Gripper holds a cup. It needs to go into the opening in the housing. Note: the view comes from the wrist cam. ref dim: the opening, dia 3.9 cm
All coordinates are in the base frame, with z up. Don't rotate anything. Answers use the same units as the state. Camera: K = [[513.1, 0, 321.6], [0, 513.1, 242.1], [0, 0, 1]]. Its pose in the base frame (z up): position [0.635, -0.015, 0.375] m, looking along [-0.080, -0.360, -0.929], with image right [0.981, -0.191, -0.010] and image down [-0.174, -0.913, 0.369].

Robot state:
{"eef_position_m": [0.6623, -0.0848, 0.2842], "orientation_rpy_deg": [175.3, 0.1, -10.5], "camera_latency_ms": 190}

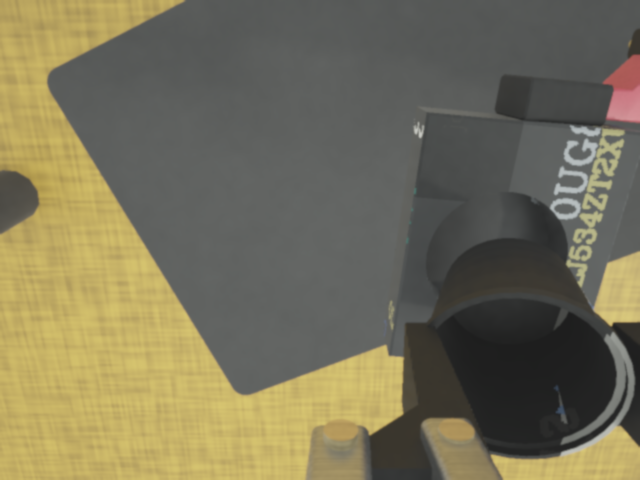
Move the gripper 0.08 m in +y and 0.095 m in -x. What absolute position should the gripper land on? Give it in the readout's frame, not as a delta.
[0.5673, -0.0048, 0.2842]
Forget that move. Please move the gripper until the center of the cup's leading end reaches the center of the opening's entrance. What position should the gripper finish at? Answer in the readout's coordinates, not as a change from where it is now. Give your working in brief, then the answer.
Now at [0.6623, -0.0848, 0.2842]
Move by [0.0013, 0.0039, -0.0125]
x: 0.6623 + 0.0013 = 0.6636
y: -0.0848 + 0.0039 = -0.0809
z: 0.2842 - 0.0125 = 0.2717
=> [0.6636, -0.0809, 0.2717]
